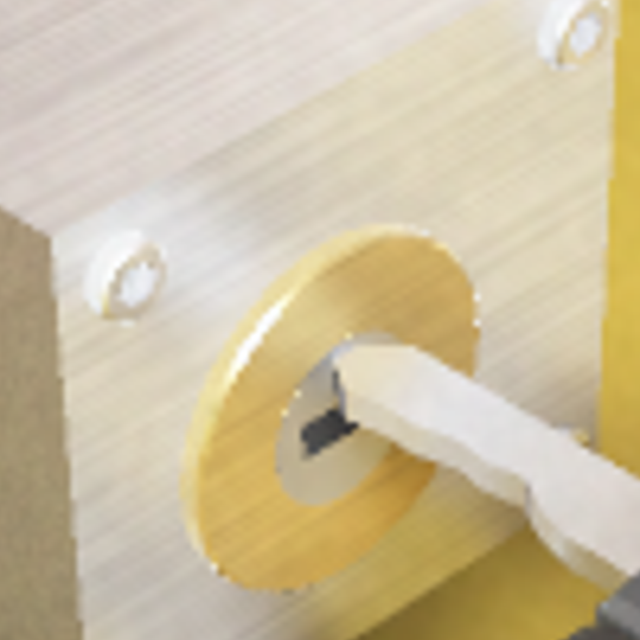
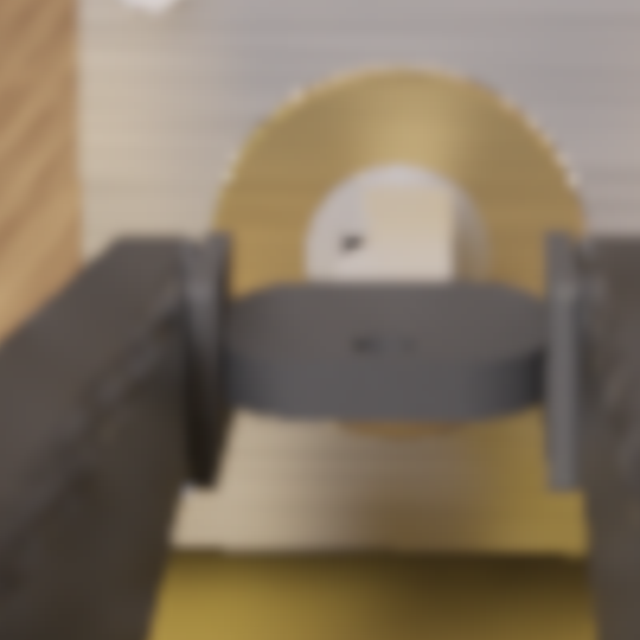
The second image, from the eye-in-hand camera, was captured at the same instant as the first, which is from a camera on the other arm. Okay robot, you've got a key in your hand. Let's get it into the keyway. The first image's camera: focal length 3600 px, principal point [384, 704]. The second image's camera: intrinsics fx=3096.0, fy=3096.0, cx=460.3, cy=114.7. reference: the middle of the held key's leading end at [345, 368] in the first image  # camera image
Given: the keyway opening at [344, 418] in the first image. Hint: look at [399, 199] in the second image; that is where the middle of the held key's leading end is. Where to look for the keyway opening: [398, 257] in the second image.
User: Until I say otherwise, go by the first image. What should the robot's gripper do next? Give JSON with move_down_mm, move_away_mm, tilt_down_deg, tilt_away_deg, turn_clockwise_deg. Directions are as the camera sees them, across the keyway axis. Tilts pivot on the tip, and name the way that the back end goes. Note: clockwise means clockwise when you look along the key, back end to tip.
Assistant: {"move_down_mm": 3.1, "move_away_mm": 3.4, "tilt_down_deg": 0, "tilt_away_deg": 0, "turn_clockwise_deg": 1}
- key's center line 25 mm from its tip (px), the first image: [601, 523]
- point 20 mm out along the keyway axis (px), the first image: [544, 541]
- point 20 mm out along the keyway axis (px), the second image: [392, 326]
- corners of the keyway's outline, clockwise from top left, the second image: [341, 234], [455, 237], [454, 279], [341, 277]
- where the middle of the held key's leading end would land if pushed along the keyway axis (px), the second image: [399, 198]
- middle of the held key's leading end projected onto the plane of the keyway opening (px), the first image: [344, 368]
